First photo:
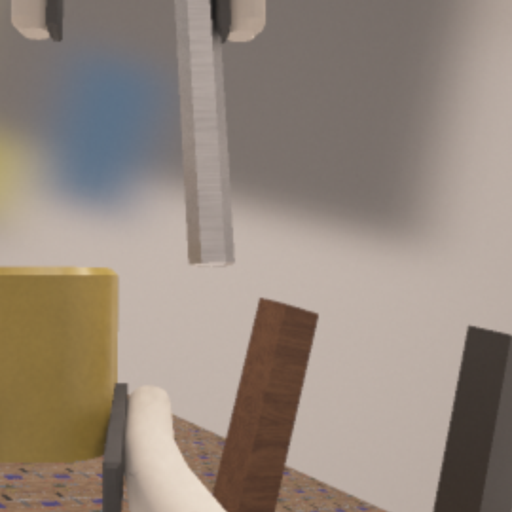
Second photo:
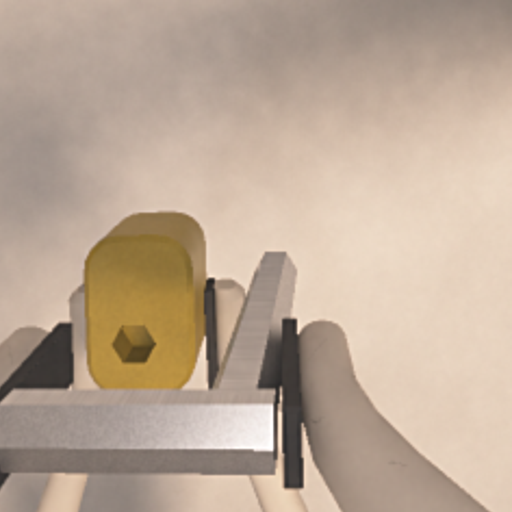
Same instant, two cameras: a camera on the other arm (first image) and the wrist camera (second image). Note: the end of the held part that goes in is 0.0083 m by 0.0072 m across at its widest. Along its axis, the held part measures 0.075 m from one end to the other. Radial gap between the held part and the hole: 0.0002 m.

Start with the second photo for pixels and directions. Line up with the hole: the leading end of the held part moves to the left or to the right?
Left
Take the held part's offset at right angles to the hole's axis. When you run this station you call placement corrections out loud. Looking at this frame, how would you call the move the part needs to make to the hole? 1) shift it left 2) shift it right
1
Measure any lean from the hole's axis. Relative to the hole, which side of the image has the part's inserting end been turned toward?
Right
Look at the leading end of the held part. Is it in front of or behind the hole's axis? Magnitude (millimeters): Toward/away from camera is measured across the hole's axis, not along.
23.3 mm in front
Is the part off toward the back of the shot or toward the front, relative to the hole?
Toward the front
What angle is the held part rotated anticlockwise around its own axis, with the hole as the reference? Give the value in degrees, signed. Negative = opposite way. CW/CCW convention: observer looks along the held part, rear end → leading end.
0
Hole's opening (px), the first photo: (38, 267)
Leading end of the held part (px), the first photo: (211, 266)
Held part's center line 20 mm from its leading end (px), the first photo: (205, 156)
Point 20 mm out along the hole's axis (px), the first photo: (42, 141)
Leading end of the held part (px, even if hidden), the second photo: (276, 269)
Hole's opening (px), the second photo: (133, 344)
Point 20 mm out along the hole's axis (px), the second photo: (111, 385)
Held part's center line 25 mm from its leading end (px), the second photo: (267, 306)
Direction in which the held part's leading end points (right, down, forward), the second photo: [0.07, -0.01, 1.00]
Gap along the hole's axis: 0.5 mm
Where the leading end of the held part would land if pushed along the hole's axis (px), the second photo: (276, 269)
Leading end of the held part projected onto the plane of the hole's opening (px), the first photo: (211, 269)
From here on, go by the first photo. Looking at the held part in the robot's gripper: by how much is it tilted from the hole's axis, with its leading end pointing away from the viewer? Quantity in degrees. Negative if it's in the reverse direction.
-1
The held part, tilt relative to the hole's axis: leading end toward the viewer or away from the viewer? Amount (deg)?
1 degree toward
